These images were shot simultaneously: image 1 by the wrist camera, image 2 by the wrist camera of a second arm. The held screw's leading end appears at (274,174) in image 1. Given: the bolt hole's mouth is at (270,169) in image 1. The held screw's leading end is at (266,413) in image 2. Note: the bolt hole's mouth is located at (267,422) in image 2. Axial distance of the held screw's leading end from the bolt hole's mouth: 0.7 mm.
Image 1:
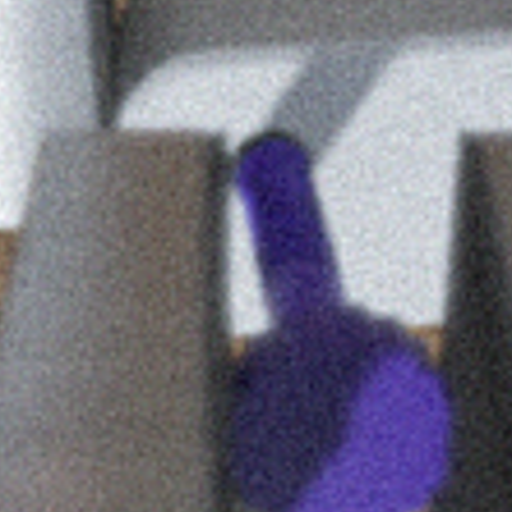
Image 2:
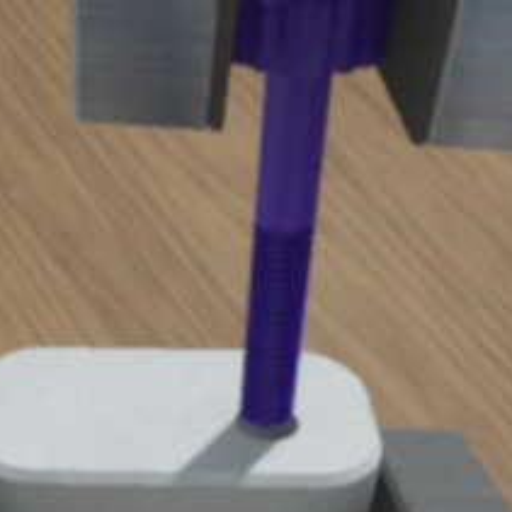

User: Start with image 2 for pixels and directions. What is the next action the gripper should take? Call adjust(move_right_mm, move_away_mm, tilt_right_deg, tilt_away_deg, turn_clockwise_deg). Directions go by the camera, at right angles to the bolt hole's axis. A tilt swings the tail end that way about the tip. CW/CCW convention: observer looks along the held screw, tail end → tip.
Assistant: adjust(0.2, 0.0, 2, 0, 0)
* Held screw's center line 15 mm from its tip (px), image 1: (305,298)
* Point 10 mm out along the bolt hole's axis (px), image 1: (282,247)
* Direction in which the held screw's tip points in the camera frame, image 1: [-0.03, -0.49, 0.87]
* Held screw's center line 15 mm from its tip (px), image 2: (285,215)
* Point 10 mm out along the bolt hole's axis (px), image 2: (285,298)
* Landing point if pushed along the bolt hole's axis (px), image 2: (264,422)
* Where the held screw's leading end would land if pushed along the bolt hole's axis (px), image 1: (273,169)
